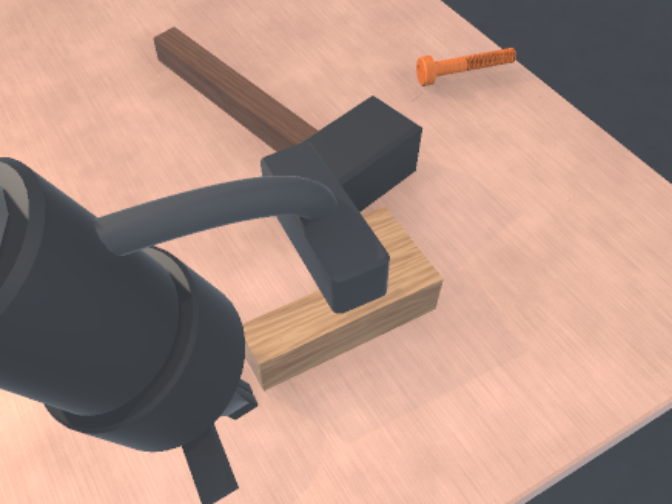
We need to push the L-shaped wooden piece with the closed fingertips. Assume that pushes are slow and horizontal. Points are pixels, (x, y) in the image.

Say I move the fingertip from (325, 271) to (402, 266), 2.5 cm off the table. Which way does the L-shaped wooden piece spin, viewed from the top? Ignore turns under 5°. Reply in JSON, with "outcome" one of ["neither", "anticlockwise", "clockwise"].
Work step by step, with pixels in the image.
In the image, it goes mostly right.
The center of mass is at (350, 300). Projected to the push's height, it's at (351, 293).
The push's line passes above the center of mass.
Pushing right, above the center of mass, turns it clockwise.
Answer: {"outcome": "clockwise"}
